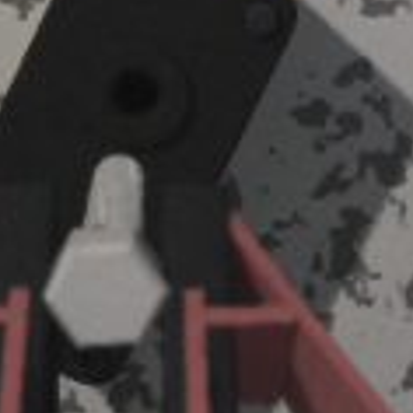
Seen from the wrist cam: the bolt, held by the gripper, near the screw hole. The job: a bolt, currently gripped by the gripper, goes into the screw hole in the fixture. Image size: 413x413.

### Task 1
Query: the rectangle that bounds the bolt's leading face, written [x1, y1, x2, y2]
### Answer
[94, 154, 143, 201]
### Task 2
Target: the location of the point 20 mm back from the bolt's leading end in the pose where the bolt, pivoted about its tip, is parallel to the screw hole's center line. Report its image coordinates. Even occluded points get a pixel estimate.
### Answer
[106, 223]
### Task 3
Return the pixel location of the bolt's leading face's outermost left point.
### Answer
[94, 178]
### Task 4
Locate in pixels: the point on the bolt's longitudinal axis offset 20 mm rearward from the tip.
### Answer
[113, 223]
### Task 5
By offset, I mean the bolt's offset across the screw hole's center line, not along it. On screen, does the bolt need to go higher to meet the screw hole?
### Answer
Yes
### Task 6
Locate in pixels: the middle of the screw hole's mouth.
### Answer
[136, 96]
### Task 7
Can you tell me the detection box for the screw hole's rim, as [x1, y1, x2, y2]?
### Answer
[113, 74, 159, 118]
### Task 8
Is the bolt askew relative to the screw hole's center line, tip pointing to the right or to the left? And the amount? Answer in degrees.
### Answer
2.2° left
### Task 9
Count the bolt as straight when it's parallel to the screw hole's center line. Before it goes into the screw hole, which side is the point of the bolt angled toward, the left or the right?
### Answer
It's angled toward the left.
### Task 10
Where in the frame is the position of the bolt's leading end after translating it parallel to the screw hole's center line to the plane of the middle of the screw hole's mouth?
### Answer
[134, 120]
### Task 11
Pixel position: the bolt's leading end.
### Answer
[118, 178]
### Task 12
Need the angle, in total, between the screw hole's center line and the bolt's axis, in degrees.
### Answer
2.2
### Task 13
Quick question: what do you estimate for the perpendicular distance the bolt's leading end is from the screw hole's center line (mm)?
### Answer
3.6
